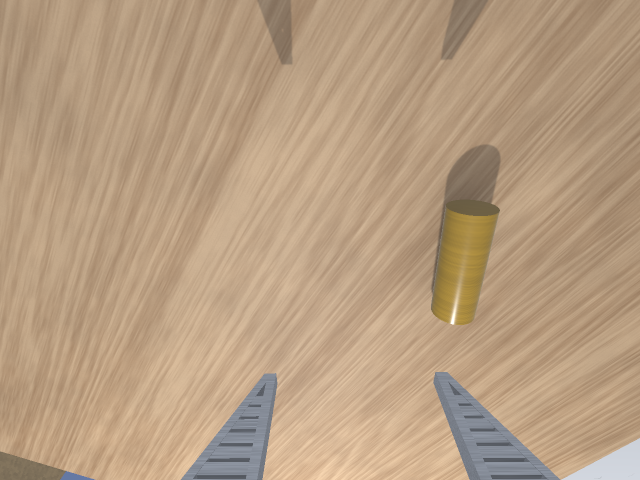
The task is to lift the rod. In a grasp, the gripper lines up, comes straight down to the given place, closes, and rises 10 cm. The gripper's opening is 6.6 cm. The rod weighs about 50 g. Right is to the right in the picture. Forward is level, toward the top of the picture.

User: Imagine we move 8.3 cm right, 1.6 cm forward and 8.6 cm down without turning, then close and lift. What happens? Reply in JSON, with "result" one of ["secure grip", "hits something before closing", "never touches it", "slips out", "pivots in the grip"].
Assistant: {"result": "secure grip"}

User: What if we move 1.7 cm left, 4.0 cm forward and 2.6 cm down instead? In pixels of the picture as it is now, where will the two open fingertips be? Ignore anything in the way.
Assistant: (240, 264) and (389, 262)

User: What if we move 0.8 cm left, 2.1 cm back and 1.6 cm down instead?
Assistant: (268, 379) and (399, 378)
